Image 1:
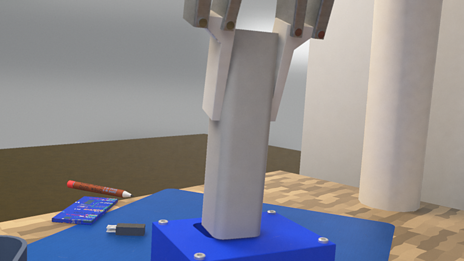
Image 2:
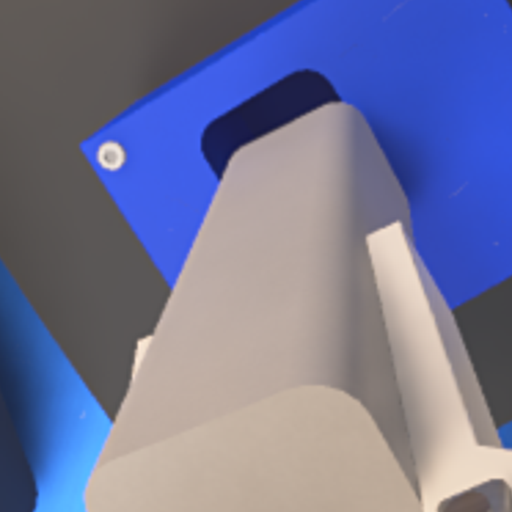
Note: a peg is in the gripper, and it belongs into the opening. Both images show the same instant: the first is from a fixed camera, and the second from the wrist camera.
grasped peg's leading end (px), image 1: [230, 228]
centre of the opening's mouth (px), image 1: [221, 228]
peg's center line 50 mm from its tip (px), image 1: [236, 150]
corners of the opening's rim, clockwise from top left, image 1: [189, 223], [232, 219], [254, 234], [209, 239]
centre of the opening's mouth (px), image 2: [291, 159]
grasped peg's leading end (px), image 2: [318, 190]
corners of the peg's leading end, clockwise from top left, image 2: [217, 159], [351, 92], [418, 221], [287, 283]
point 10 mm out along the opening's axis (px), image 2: [286, 171]
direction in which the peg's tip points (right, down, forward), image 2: [0.12, -0.16, 0.98]
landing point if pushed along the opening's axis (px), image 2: [319, 187]
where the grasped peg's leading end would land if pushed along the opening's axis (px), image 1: [230, 232]
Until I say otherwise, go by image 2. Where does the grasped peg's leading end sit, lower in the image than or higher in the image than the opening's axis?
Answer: lower
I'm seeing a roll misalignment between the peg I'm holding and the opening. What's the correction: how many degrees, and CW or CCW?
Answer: 4° CCW
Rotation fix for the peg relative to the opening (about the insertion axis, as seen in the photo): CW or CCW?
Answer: CCW
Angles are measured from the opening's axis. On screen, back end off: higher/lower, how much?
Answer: Lower, 2°
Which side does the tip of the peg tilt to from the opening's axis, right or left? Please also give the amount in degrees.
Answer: left, 1°
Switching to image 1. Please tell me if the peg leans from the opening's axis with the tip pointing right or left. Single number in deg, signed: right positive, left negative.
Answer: -1
